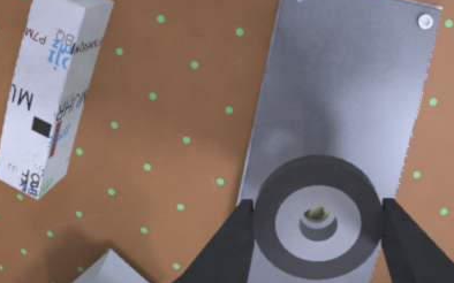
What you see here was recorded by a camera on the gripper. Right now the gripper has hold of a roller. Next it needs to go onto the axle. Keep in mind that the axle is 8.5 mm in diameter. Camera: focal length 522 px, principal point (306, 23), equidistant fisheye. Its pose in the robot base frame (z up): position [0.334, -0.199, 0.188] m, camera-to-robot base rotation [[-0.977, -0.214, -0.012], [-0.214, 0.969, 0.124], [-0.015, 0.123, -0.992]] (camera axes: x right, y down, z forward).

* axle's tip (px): (316, 213)
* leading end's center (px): (317, 212)
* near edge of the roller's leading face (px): (314, 153)
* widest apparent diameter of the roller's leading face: 124 px
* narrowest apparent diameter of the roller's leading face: 111 px
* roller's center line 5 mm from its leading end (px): (317, 218)
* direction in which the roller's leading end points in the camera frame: [-0.01, -0.05, 1.00]

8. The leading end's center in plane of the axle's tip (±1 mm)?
no
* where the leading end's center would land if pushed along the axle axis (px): (317, 208)

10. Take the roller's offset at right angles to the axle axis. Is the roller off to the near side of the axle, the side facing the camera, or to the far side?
near

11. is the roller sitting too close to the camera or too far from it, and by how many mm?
too close to the camera, 2 mm

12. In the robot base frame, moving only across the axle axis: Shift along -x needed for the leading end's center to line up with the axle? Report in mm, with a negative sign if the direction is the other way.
0

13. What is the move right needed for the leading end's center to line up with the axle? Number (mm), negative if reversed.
0

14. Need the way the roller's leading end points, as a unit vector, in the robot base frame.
[0.01, 0.08, -1.00]

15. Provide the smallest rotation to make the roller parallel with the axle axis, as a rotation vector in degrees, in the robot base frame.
[0, 0, 0]
